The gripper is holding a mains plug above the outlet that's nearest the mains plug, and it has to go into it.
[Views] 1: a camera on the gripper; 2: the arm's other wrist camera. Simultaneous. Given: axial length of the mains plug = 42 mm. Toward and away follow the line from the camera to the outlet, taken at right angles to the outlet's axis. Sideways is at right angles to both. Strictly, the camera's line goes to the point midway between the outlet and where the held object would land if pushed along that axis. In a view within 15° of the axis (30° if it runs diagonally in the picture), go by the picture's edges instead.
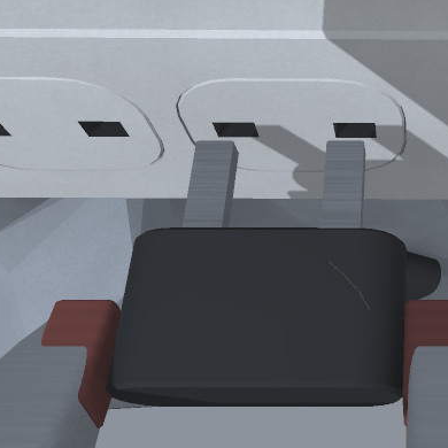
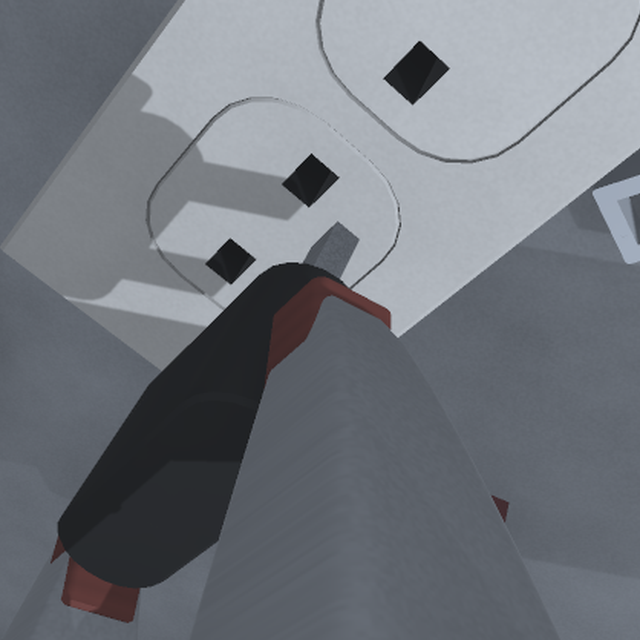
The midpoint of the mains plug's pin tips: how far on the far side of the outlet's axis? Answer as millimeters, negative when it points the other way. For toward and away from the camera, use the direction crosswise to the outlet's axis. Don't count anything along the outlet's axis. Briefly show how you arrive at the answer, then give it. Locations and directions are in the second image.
The second image: leading end at (293,282), outlet at (268,223)
The first image: leading end at (282,144), outlet at (295,130)
Let g be the gap along the axis, d the offset away from the second image's camera, and s the offset to the right in the second image
s ≈ 7.6 mm
In the second image it looks 5.4 mm out along the axis: 0.64 g + 0.77 d - 0.03 s = 5.4
In the first image it looks 2.7 mm out along the axis: 0.86 g - 0.19 d - 0.47 s = 2.7
Solving: g = 7.5 mm, d = 1.1 mm
Answer: +1.1
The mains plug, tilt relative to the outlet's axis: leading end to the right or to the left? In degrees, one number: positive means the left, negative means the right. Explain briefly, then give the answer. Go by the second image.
Leading end at (293,282)
30 mm back along its center line: (213,425)
If it were straight, that would be at (213,425)
The difference has a component of 0.0 px to the left
At about 8.23 px/mm, that's 0.0 / 8.23 = 0.0 mm
Its back end leans asin(0.0 / 30) = 0° that way
Answer: 0
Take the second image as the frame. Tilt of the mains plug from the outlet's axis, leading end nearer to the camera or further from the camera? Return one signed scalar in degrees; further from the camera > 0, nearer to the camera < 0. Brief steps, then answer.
If it were straight, the mains plug would be seen about 42° from end-on
It's seen about 42° from end-on
Its back end leans 42 - 42 = 0°
Answer: 0
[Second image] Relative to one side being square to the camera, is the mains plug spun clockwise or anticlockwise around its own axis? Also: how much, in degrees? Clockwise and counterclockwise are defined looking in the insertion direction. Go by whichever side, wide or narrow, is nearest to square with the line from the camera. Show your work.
Across its leading end, its midline runs from (282,273) to (303,290)
Square to the camera, that would run from (281,275) to (305,288)
So it's rolled about 13° clockwise
Answer: clockwise, 13°
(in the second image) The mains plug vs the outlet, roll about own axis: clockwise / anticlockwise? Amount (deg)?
anticlockwise, 1°
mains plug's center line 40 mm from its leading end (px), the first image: (258,380)
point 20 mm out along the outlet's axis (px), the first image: (286,229)
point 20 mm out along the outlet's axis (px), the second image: (217,302)
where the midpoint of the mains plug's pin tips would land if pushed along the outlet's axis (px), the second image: (309,253)
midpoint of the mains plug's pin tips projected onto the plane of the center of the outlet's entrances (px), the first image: (286,107)
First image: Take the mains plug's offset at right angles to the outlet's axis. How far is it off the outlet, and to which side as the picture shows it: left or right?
2.0 mm to the left
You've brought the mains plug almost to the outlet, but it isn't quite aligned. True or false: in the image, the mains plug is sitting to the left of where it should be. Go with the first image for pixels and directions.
True
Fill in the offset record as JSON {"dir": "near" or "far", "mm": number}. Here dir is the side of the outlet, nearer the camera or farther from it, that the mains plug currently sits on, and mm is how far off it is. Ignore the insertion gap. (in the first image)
{"dir": "near", "mm": 7.4}
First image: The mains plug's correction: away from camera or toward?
Away from the camera.
